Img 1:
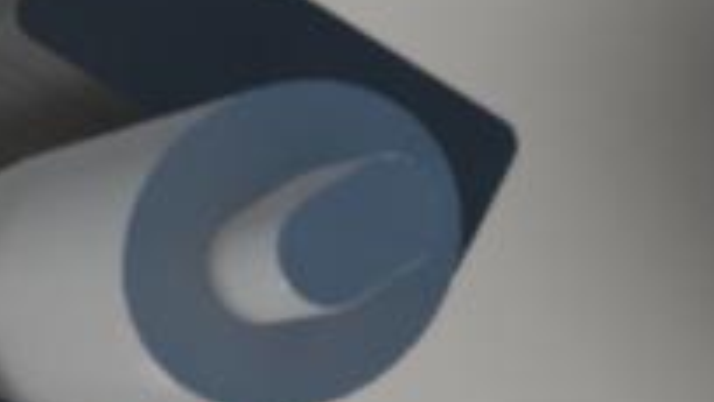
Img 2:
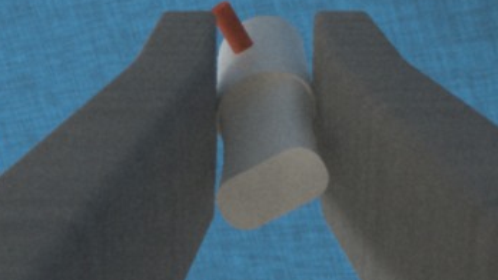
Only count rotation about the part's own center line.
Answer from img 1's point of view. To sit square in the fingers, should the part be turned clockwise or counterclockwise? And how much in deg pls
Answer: Counterclockwise, 30 degrees
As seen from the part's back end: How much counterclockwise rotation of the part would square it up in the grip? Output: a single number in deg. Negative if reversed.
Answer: -30
